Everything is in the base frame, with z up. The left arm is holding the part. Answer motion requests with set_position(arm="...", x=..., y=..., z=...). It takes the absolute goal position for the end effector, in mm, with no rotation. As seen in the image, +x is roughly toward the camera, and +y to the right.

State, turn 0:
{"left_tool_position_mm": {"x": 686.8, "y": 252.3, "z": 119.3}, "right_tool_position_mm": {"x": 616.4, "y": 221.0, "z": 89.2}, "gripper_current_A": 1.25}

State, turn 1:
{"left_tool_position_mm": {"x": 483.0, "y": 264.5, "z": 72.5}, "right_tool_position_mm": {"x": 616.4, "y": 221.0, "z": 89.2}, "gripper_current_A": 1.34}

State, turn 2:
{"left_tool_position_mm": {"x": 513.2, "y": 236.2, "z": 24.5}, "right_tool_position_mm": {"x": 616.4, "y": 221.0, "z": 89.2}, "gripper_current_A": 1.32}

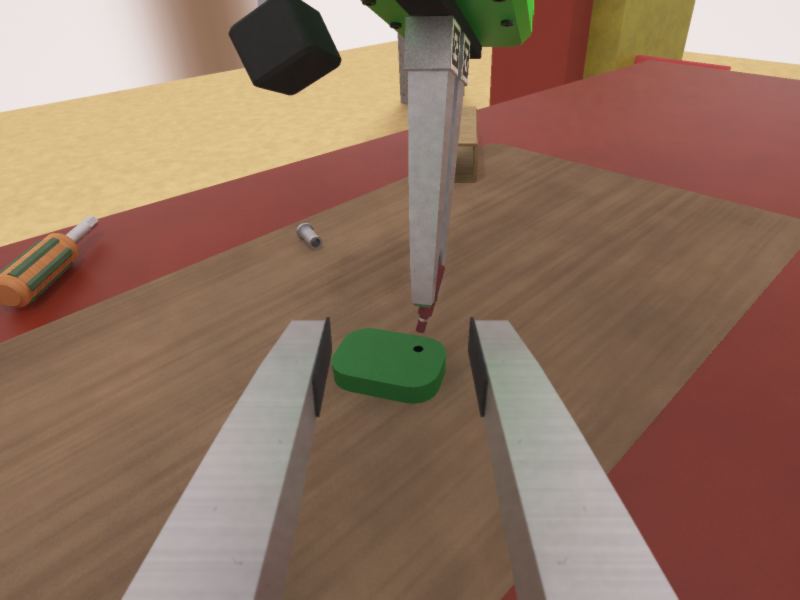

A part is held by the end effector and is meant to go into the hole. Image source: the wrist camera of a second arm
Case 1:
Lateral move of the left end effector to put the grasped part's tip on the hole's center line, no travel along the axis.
set_position(arm="left", x=514.7, y=235.1, z=24.5)
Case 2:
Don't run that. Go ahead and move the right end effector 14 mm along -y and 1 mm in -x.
set_position(arm="right", x=615.4, y=207.0, z=89.2)
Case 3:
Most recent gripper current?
1.32 A
